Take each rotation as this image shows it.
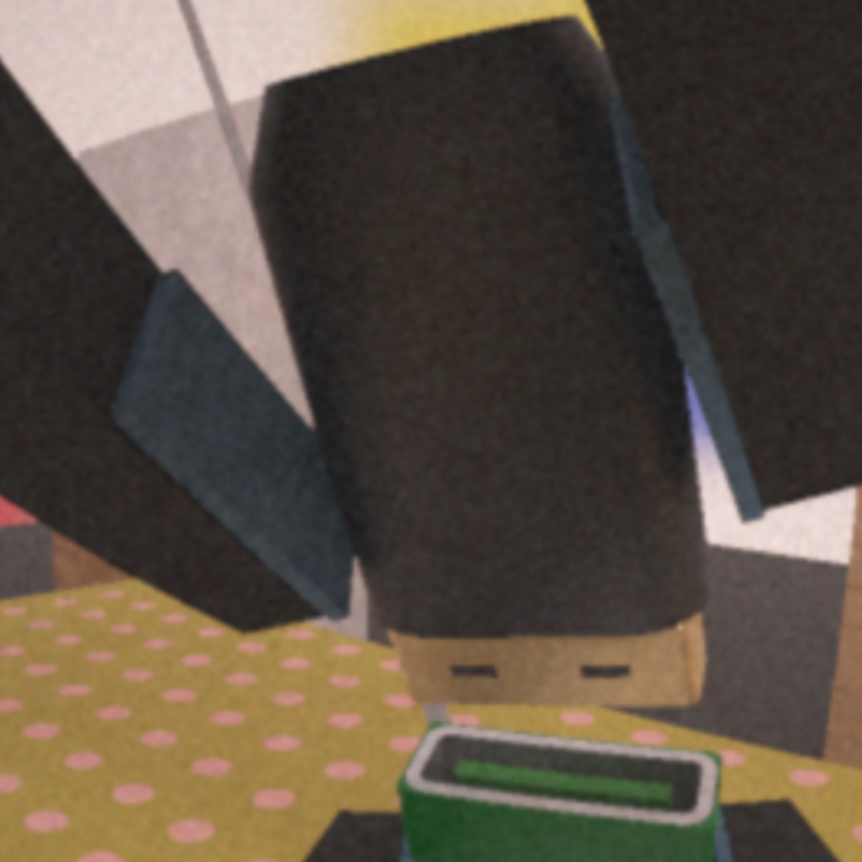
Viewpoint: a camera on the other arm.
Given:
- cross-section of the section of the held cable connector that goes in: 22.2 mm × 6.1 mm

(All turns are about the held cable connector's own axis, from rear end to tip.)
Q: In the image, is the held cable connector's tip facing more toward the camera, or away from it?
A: away
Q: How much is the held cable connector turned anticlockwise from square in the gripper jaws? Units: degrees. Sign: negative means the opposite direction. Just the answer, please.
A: -7
